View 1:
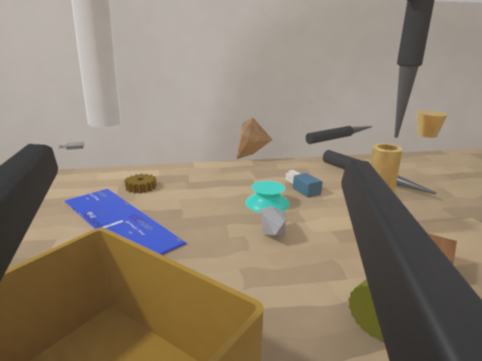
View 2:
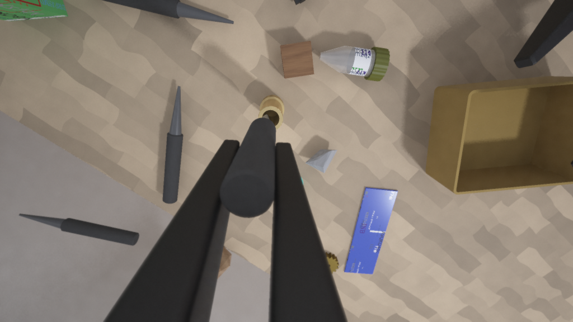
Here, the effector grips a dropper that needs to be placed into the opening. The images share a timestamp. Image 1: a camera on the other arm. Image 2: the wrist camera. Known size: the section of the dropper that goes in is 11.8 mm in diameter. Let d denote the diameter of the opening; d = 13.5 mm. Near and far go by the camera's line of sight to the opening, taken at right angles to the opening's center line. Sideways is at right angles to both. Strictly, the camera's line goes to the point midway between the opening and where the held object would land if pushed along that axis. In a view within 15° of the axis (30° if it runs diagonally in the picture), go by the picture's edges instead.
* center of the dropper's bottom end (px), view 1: [396, 137]
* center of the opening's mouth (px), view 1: [387, 147]
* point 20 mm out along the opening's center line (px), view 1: [392, 118]
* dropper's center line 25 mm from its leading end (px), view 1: [402, 100]
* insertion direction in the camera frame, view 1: [-0.02, 0.92, 0.39]
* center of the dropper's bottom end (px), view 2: [266, 115]
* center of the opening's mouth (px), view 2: [270, 118]
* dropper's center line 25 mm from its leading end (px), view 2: [264, 122]
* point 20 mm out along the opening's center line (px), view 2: [269, 124]
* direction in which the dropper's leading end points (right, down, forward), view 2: [-0.03, -0.34, 0.94]
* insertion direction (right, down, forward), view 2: [-0.03, -0.34, 0.94]
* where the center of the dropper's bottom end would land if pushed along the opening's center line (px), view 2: [266, 114]
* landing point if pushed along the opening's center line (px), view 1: [394, 147]
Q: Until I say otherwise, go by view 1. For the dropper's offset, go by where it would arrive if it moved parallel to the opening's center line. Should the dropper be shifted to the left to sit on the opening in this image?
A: Yes
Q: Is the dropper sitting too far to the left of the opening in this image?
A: No
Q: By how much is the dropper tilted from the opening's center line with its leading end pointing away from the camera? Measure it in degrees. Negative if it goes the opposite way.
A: 0
